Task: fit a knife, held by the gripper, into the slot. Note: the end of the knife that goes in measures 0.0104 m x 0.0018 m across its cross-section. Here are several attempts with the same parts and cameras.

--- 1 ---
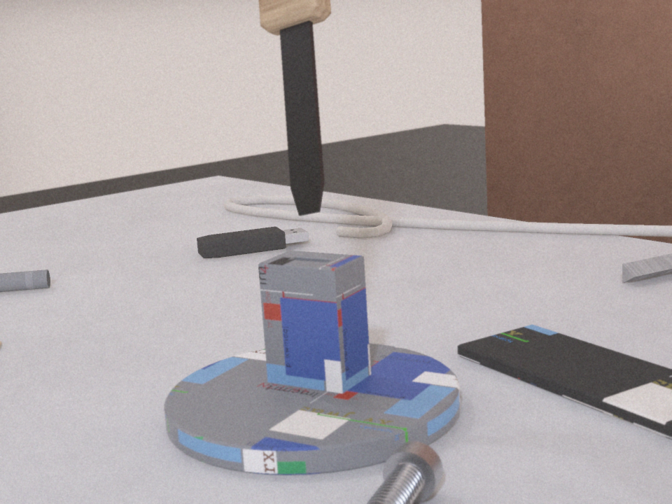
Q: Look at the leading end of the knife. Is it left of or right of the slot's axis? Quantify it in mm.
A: right, 0.4 mm
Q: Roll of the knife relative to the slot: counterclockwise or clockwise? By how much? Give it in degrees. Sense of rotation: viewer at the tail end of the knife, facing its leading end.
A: clockwise, 1.8 degrees
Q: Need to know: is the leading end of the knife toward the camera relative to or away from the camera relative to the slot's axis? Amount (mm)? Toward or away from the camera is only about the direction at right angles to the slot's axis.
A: away, 1.6 mm
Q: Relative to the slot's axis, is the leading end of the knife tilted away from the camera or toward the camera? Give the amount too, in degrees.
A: toward, 21.6 degrees
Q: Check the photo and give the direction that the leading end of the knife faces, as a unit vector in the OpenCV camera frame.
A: [0.07, 0.99, -0.15]

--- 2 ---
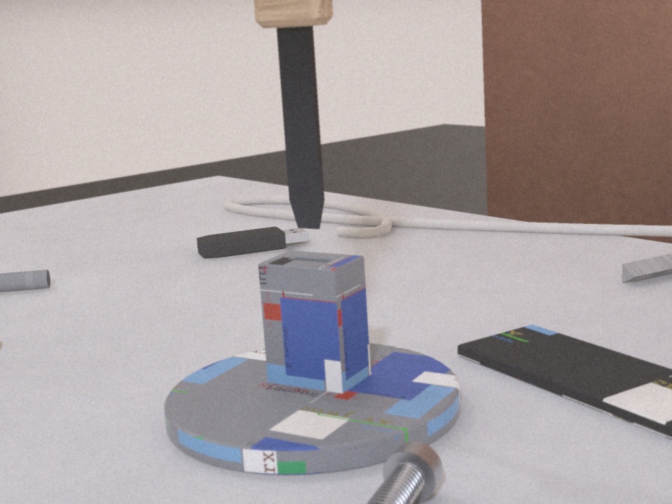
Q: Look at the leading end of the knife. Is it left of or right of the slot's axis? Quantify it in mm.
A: 0.0 mm
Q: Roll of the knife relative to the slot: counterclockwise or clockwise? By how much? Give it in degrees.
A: 0.0 degrees
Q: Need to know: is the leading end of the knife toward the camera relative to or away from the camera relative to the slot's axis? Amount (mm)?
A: 0.0 mm
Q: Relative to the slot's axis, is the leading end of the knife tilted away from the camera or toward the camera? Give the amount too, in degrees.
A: 0.0 degrees
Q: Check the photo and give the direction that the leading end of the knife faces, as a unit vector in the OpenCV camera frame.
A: [0.06, 0.97, 0.23]

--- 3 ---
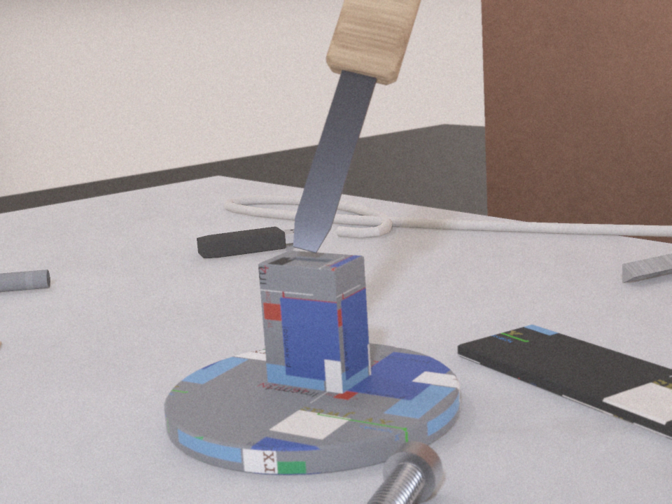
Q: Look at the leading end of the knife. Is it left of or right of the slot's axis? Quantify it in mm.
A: left, 1.6 mm
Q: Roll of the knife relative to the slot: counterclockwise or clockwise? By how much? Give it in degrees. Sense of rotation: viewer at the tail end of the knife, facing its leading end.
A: counterclockwise, 23.1 degrees
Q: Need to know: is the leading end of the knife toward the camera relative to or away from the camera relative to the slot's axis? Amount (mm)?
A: toward, 1.6 mm
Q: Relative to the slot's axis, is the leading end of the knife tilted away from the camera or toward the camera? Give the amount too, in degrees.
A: toward, 28.0 degrees
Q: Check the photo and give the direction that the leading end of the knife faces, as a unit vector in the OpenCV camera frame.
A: [-0.28, 0.93, -0.25]

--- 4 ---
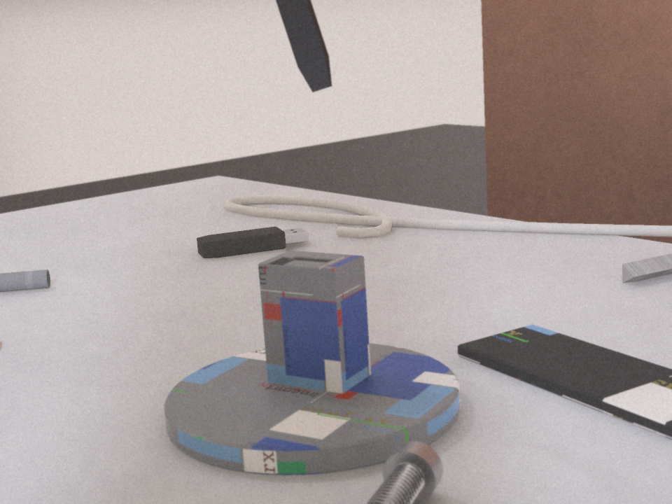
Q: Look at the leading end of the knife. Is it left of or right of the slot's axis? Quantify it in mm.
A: right, 6.4 mm
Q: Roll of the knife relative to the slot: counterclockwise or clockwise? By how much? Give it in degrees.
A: clockwise, 6.4 degrees
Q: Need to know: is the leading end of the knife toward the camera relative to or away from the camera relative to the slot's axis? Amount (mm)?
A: away, 12.1 mm
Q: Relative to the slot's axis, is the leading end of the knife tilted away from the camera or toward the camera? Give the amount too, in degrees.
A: toward, 3.7 degrees
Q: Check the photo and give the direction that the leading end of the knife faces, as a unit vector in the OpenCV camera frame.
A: [0.31, 0.94, 0.16]

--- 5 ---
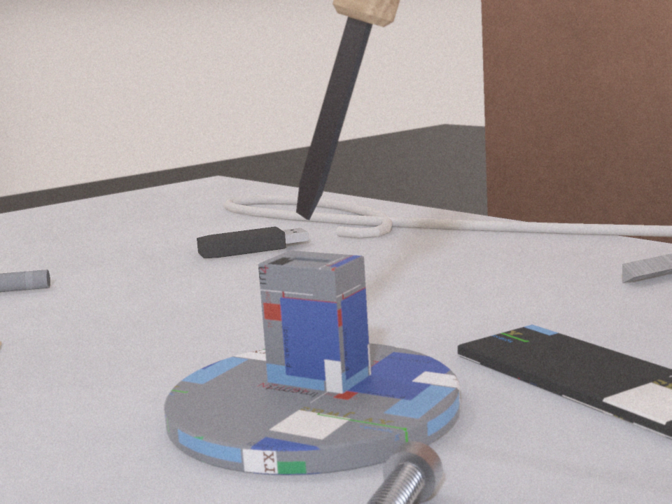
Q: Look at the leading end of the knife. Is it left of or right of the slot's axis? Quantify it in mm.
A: left, 1.5 mm
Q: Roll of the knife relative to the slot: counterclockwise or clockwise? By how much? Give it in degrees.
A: clockwise, 29.7 degrees
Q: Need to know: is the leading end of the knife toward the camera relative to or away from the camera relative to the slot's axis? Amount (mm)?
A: toward, 1.8 mm
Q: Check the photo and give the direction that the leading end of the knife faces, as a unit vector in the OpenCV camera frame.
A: [-0.28, 0.93, 0.22]

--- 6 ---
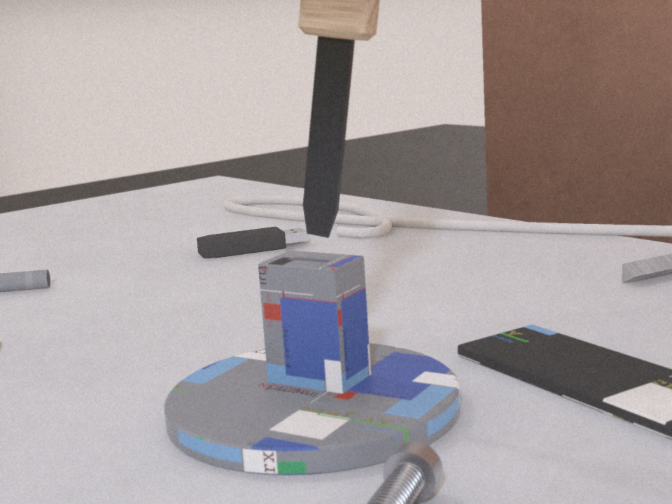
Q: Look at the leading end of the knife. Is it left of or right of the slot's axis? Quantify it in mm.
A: right, 2.4 mm
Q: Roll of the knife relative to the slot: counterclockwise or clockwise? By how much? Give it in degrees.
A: counterclockwise, 3.4 degrees
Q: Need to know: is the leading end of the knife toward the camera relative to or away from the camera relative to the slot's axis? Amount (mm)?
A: away, 3.4 mm
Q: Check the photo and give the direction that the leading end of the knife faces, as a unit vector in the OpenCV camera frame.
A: [-0.09, 0.97, 0.22]

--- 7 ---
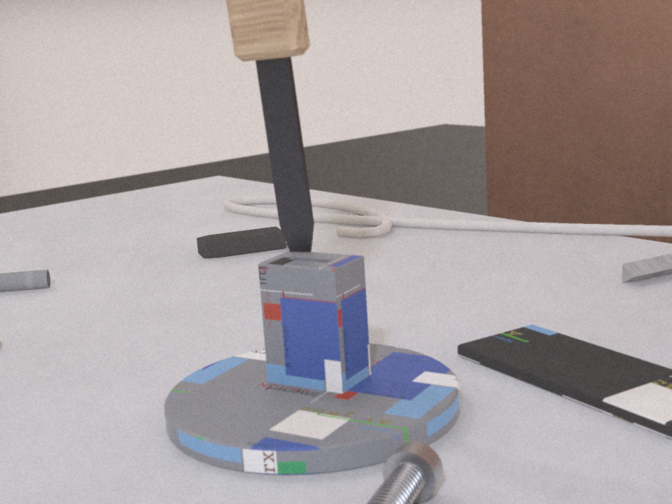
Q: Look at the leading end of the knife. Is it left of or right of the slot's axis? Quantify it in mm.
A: left, 2.7 mm
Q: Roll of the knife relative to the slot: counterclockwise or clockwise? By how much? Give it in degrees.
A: counterclockwise, 2.2 degrees
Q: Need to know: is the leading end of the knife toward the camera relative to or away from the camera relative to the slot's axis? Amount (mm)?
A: away, 6.4 mm
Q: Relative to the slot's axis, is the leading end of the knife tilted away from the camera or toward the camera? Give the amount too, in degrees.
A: away, 0.5 degrees
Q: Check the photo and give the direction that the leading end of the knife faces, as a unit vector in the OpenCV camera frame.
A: [0.13, 0.96, 0.24]

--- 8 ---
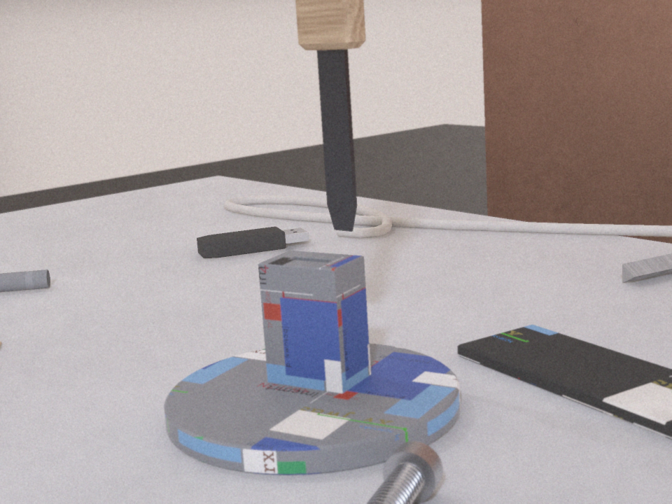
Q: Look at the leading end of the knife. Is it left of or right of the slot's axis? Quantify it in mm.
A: right, 10.0 mm
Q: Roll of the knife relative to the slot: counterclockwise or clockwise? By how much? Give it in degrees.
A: clockwise, 8.7 degrees
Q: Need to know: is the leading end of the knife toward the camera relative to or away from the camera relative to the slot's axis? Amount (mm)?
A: away, 29.8 mm
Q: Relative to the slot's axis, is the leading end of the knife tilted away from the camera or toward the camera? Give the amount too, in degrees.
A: 0.0 degrees
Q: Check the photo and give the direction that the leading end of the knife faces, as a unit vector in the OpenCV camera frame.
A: [0.06, 0.97, 0.23]
